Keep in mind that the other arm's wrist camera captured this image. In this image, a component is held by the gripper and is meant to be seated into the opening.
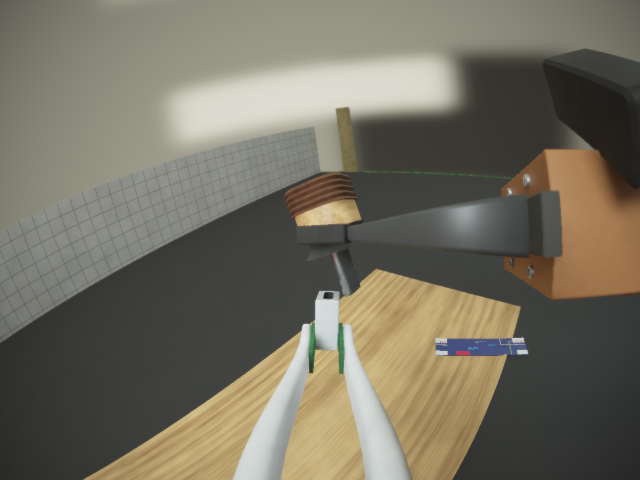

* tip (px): (352, 291)
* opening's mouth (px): (328, 295)
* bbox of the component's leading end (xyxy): [343, 286, 361, 297]
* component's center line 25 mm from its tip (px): (336, 242)
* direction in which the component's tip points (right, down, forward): [0.32, 0.95, -0.02]
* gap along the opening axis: 2.3 mm
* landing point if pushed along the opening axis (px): (352, 296)

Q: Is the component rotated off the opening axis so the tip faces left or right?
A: right

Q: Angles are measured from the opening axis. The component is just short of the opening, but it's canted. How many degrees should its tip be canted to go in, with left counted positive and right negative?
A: +20°

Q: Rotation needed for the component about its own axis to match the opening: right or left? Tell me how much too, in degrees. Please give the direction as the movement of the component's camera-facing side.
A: right, 21 degrees

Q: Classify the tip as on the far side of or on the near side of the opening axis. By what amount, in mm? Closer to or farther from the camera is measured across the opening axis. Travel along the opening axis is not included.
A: Can't tell exactly from this view: probably between 8.0 mm to the near side and 3.0 mm to the far side. A closer look or another angle would help.

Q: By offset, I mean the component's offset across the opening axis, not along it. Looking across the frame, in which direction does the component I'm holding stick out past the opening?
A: To the right.
